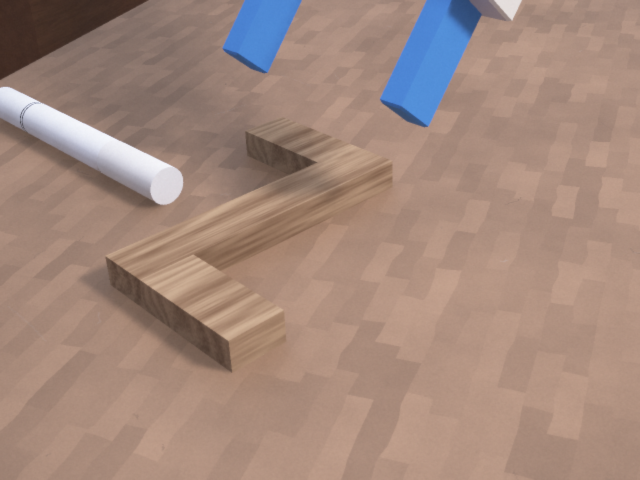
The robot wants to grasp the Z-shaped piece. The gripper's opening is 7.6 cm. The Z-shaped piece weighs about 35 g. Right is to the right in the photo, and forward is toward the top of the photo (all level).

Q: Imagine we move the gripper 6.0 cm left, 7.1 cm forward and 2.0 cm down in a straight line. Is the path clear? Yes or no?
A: Yes
